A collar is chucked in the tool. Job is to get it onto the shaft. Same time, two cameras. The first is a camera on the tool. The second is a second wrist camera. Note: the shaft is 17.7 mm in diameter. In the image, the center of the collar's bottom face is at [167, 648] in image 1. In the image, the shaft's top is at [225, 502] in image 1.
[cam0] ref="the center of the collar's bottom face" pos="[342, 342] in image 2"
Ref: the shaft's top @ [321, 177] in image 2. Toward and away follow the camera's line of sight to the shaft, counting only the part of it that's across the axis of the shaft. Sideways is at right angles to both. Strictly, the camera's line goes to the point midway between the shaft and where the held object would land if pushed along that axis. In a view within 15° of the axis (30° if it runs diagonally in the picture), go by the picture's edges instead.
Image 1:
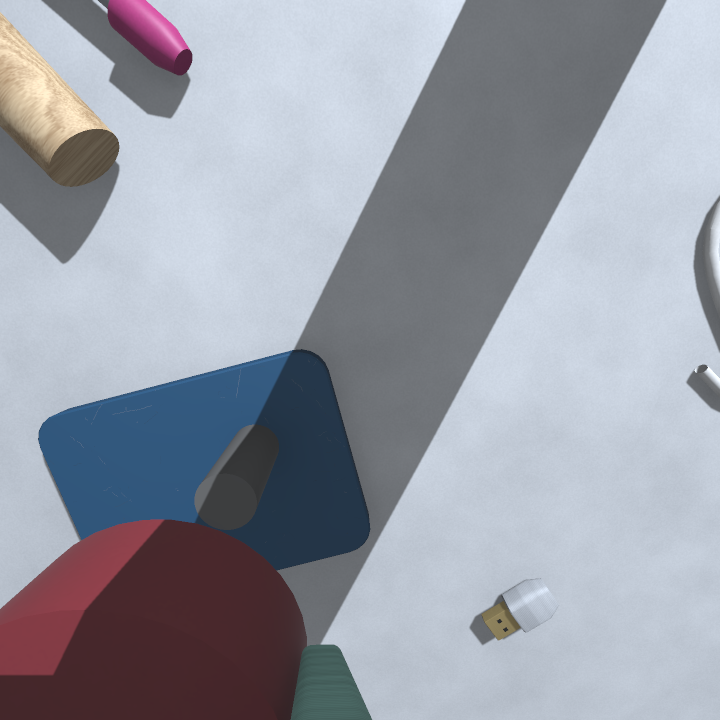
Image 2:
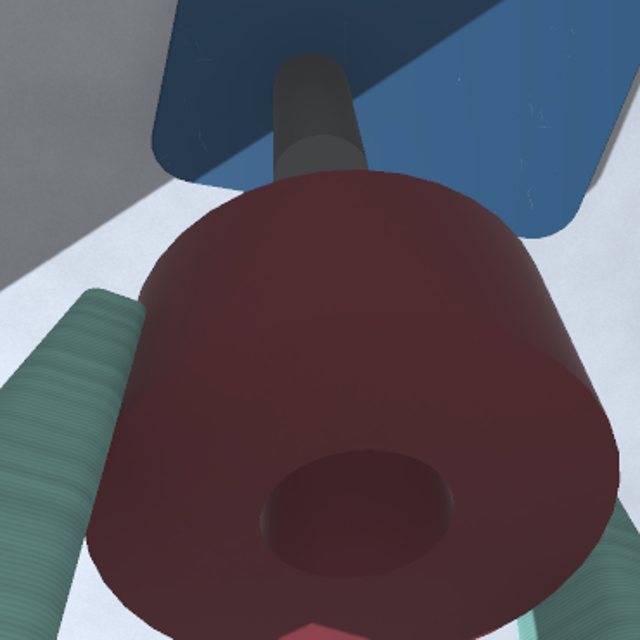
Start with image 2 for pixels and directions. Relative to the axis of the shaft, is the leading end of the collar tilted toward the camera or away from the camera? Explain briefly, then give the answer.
If it were straight, the collar would be seen about 45° from end-on
It's seen about 48° from end-on
Its rear end leans 48 - 45 = 3° away from the camera, so its leading end points toward the camera
So: Toward

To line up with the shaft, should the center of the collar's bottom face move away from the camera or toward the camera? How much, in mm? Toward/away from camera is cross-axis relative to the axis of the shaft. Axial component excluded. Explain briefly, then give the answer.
Image 2: leading end at [342, 342], shaft at [321, 177]
Image 1: leading end at [167, 648], shaft at [225, 502]
Let g be the gap along the axis, d the offset away from image 2's camera, and s the offset to the right in image 2
s ≈ 0.3 mm
In image 2 it looks 19.8 mm out along the axis: 0.54 g + 0.84 d = 19.8
In image 1 it looks 25.7 mm out along the axis: 0.57 g - 0.37 d + 0.74 s = 25.7
Solving: g = 42.3 mm, d = -3.6 mm
So: 3.6 mm away

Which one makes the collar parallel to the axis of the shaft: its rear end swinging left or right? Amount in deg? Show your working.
Leading end at [342, 342]
20 mm back along its center line: [357, 515]
If it were straight, that would be at [363, 508]
The difference has a component of 6.0 px left
At about 10.58 px/mm, that's 6.0 / 10.58 = 0.6 mm
Its rear end leans asin(0.6 / 20) = 2° that way, so its leading end points right
So: 2° right
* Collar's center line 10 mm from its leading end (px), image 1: [138, 704]
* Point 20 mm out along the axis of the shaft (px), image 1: [200, 549]
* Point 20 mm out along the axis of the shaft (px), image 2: [329, 249]
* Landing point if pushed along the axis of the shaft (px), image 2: [320, 159]
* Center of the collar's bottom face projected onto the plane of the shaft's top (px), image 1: [233, 512]

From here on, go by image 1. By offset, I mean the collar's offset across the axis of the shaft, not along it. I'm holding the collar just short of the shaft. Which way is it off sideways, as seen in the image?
Right.
